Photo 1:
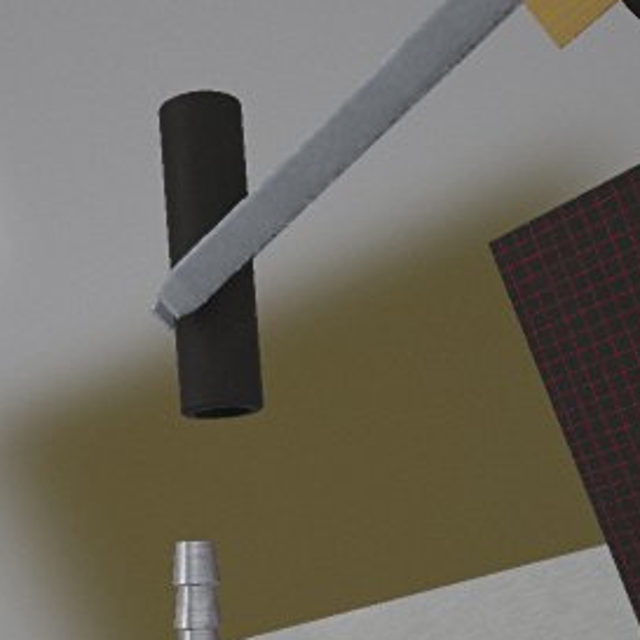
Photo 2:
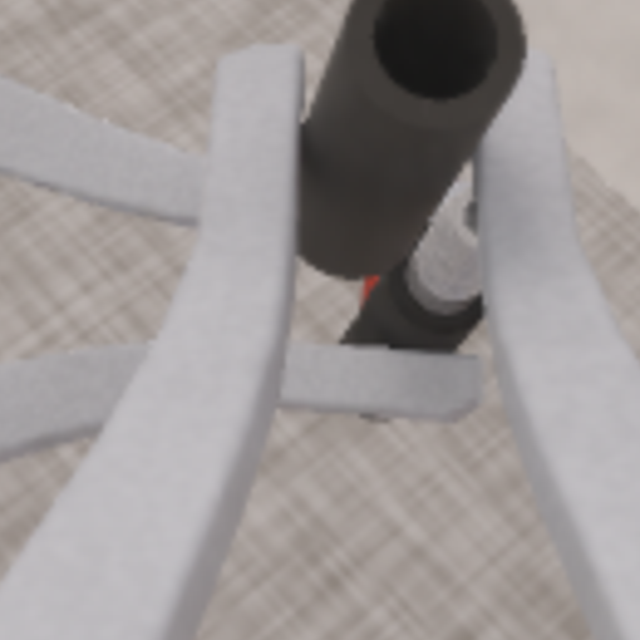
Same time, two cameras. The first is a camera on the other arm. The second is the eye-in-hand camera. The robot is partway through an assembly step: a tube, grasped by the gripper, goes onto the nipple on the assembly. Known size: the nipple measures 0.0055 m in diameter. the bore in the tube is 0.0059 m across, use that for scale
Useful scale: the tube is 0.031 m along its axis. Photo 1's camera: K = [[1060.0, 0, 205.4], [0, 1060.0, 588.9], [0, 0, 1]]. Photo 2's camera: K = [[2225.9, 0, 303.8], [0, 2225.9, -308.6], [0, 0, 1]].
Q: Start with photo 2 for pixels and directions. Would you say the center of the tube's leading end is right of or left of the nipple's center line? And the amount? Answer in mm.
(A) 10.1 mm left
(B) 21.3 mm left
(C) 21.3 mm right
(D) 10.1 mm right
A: A

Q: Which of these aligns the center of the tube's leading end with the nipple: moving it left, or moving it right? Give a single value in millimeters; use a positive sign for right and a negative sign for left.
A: 10.1

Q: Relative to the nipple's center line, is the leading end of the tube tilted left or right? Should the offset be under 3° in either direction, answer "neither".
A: neither

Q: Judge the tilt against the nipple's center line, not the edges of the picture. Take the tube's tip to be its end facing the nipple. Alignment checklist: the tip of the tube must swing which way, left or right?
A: right

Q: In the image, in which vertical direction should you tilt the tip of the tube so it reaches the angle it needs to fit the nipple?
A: Up

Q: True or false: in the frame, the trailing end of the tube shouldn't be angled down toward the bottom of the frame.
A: False

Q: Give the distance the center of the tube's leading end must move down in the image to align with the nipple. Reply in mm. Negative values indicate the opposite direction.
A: -2.5

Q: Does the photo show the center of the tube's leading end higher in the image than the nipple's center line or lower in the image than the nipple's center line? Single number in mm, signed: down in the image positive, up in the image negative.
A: 2.5
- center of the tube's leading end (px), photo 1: x=222, y=412
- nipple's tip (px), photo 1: x=195, y=541
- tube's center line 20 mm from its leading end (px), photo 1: x=208, y=219
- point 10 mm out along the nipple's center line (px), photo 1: x=191, y=453
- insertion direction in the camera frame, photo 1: [0.04, 1.00, 0.02]
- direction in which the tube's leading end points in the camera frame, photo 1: [0.07, 1.00, 0.00]
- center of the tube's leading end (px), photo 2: x=350, y=207
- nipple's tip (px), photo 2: x=485, y=216
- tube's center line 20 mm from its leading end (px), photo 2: x=399, y=109
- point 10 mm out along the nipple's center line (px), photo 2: x=510, y=180
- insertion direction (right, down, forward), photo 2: [-0.08, 0.43, 0.90]
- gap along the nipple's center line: 13.0 mm
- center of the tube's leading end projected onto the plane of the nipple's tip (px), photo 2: x=330, y=252
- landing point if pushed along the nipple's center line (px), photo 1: x=227, y=538

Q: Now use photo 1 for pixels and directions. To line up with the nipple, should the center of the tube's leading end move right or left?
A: left

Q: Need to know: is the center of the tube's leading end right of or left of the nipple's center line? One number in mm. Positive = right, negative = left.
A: 3.5

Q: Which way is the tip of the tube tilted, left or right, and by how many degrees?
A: Right, 1.8 degrees

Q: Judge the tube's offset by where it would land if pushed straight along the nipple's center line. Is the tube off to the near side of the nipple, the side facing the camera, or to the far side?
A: near

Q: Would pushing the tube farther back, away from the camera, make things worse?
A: No

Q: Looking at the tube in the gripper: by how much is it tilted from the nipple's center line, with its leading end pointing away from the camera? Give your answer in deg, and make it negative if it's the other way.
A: -1.5

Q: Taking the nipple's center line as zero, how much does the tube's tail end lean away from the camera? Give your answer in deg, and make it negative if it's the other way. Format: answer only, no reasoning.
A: 1.5
